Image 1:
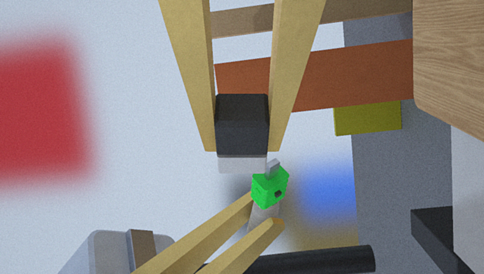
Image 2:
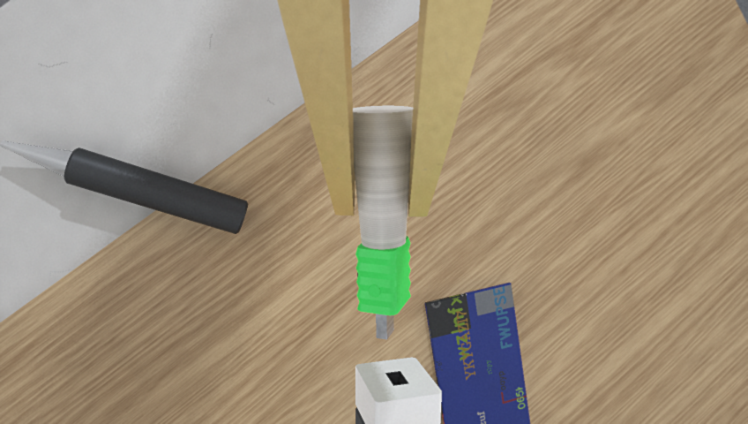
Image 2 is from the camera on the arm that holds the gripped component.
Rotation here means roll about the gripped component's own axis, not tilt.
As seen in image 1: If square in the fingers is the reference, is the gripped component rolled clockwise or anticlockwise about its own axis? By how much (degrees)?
anticlockwise, 20 deg
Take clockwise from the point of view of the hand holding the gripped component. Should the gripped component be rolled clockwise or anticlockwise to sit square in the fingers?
anticlockwise
